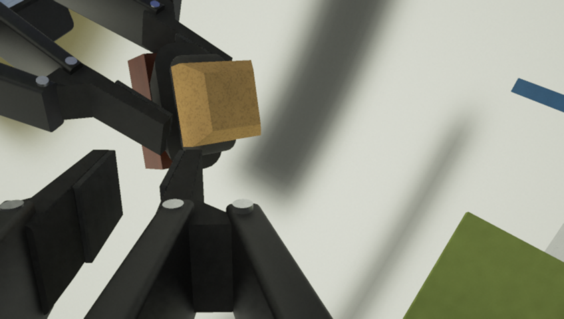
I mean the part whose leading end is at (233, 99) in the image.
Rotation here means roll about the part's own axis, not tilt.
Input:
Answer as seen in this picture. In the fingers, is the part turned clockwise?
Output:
yes
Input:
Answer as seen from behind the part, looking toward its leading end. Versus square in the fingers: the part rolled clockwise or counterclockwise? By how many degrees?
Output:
32 degrees counterclockwise
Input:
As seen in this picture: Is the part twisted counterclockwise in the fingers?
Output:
no
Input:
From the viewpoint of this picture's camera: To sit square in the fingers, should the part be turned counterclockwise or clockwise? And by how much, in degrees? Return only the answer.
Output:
32 degrees counterclockwise
